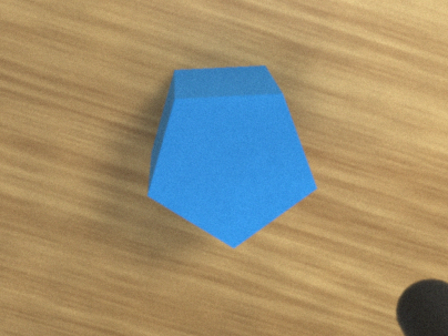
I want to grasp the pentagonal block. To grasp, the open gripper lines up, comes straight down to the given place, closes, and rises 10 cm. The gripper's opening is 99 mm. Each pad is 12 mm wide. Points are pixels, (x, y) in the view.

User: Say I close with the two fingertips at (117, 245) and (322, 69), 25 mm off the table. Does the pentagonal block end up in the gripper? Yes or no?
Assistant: Yes
